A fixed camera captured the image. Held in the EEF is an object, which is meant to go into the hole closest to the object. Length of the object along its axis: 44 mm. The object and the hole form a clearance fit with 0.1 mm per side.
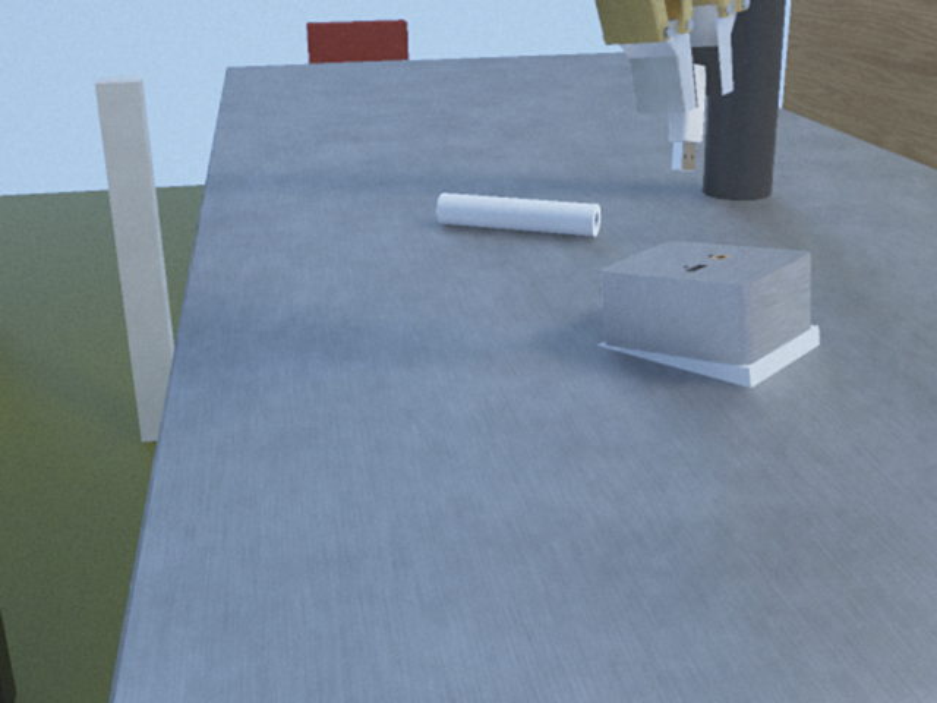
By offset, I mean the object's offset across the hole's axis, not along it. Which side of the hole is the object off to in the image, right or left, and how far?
Left, 3.6 mm

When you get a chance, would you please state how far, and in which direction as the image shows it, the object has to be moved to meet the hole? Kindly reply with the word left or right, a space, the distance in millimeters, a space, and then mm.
right 3.6 mm

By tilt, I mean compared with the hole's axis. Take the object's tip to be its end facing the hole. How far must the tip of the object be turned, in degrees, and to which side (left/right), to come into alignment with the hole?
5.7 degrees, right

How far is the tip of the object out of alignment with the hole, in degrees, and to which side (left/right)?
5.7 degrees, left

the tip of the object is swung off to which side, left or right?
left

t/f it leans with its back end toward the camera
false
